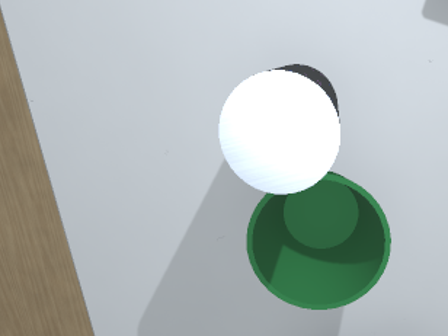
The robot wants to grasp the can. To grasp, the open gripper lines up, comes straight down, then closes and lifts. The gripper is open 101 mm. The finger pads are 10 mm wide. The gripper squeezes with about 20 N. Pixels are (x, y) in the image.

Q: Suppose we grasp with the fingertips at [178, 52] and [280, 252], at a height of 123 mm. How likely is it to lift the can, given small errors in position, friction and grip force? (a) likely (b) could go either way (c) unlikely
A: c
